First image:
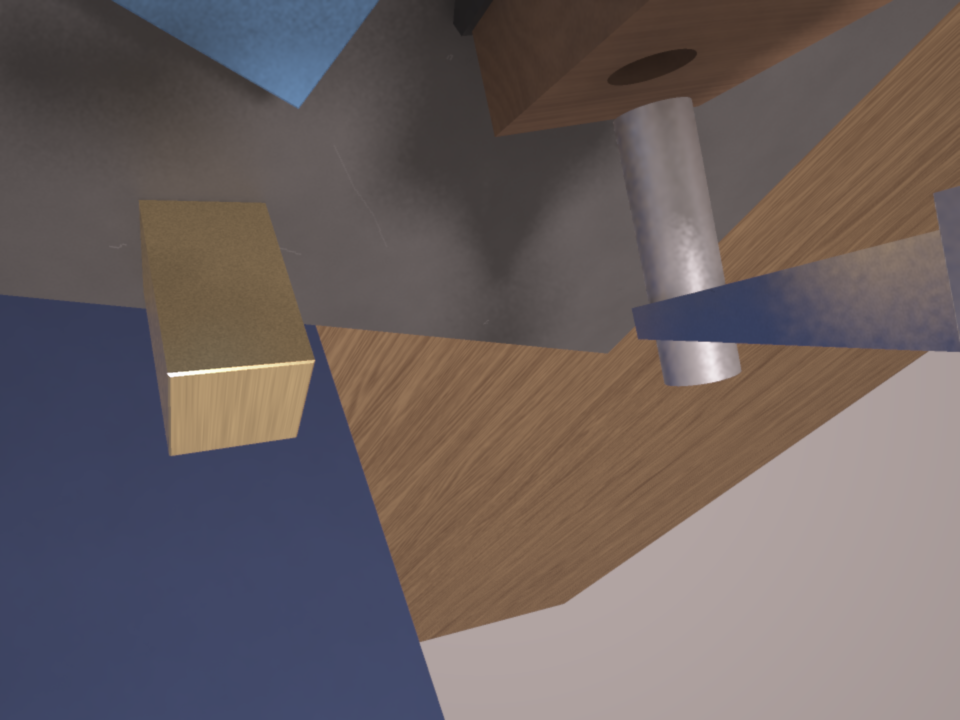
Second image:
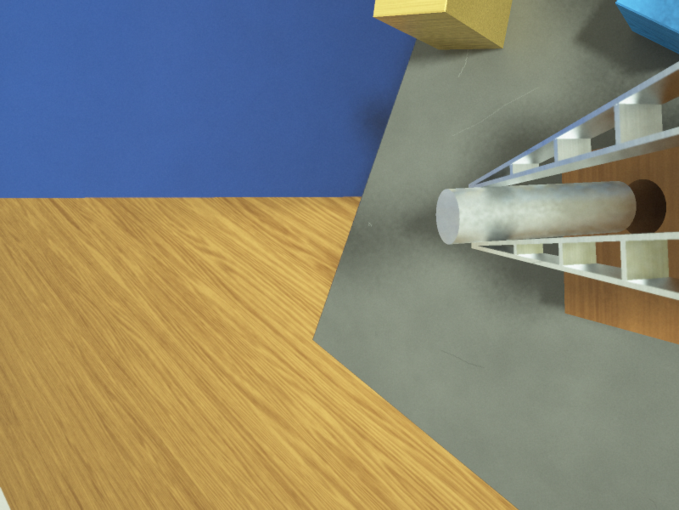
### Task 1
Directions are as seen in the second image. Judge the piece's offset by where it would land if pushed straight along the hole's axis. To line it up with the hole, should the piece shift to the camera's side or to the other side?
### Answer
the camera's side
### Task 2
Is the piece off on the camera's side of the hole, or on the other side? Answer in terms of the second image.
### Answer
the other side
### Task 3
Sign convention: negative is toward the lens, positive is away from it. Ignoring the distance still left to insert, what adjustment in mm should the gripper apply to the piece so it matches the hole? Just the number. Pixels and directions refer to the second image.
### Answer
-1.7
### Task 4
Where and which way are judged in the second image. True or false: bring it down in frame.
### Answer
True
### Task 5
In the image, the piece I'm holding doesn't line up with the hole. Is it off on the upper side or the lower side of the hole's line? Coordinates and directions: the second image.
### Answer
upper
